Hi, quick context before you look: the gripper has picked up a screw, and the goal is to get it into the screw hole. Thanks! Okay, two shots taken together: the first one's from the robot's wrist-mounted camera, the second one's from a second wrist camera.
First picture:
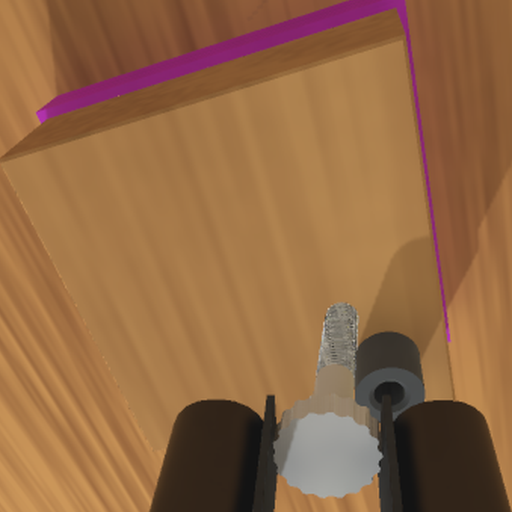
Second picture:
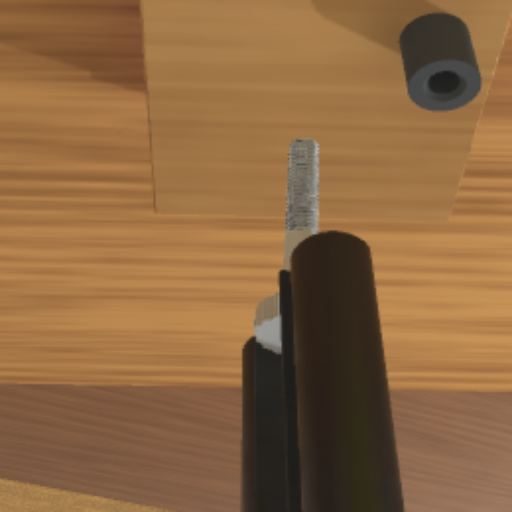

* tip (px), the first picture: x=341, y=317
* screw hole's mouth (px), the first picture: x=389, y=396
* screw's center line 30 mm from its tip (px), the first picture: x=328, y=442
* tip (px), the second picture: x=304, y=146
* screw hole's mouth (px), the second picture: x=444, y=86
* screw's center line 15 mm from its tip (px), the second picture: x=301, y=225
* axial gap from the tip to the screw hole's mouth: 11.2 mm
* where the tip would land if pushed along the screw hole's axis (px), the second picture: x=301, y=96
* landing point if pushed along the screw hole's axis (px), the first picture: x=342, y=281
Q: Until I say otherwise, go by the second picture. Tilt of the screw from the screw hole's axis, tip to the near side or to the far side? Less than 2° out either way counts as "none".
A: none
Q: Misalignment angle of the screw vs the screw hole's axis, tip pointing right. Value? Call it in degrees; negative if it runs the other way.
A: 4
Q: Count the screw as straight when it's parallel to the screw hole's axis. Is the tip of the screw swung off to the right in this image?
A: Yes.
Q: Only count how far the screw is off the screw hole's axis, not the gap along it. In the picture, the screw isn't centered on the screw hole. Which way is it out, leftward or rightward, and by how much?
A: Leftward, 24.4 mm
